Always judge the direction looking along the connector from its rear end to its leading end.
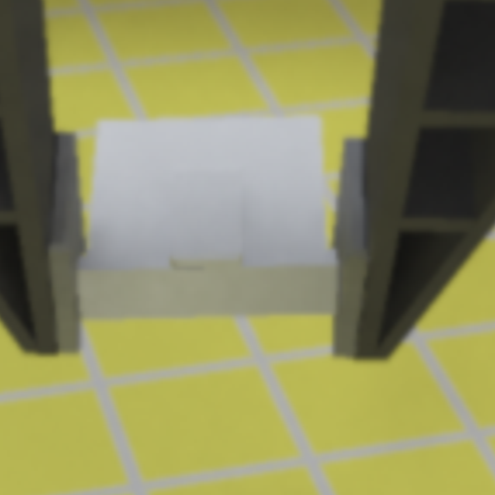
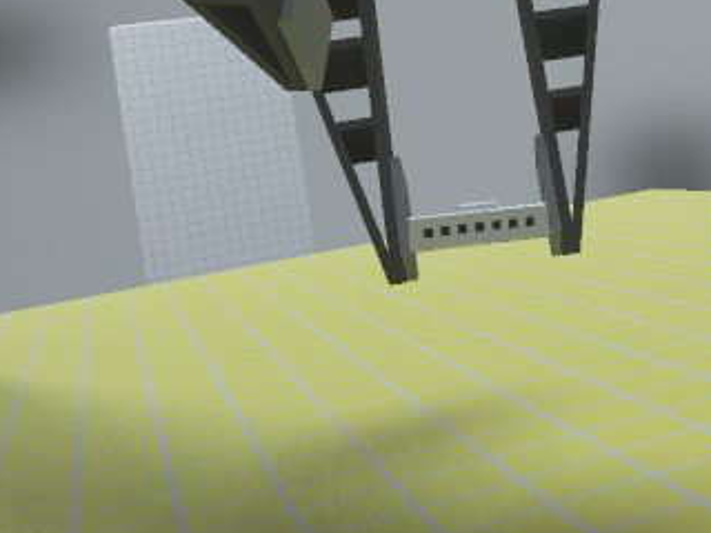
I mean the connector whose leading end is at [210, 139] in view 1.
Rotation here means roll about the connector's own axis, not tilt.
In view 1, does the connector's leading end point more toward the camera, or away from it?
away

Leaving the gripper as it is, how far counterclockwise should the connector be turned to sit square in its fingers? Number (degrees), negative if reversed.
-3
